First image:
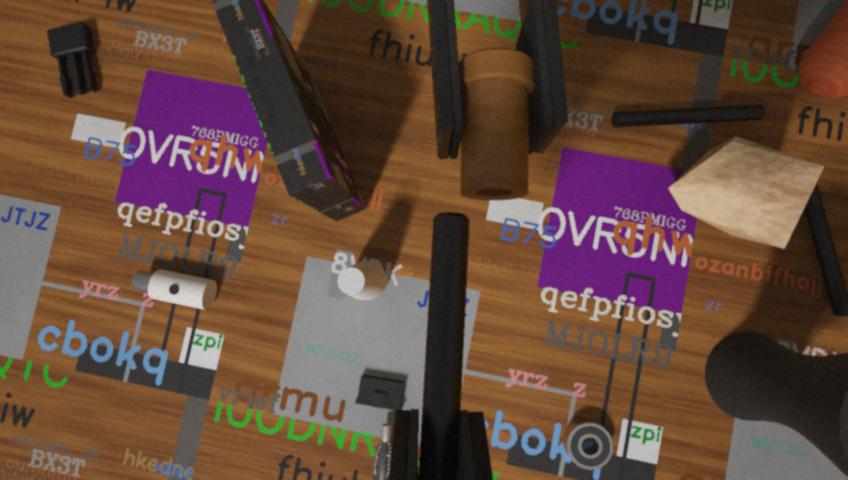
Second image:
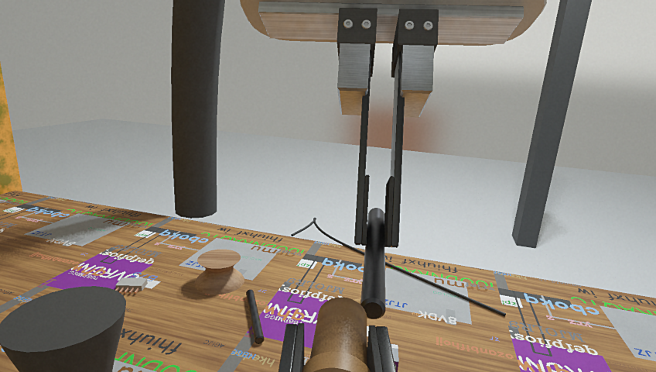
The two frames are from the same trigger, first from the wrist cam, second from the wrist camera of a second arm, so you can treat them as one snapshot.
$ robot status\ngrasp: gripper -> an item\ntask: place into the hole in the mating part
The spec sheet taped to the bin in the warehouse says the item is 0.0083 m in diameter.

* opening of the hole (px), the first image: (494, 193)
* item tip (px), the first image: (451, 214)
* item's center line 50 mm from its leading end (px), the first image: (439, 446)
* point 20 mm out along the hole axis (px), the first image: (493, 282)
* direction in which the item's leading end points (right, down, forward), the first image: [0.06, -0.99, 0.13]
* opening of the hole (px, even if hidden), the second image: (342, 318)
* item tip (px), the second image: (372, 310)
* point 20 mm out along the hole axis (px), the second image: (345, 282)
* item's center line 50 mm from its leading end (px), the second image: (375, 239)
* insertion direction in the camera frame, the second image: [-0.09, 0.33, -0.94]
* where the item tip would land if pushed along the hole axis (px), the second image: (372, 320)
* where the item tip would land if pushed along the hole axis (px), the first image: (452, 192)

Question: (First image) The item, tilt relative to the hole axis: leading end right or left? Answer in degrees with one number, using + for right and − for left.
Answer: 2

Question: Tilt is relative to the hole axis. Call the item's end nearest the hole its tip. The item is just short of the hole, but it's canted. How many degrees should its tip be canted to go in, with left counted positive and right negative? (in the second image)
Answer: -2°

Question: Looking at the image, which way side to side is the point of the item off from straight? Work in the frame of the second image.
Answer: Left
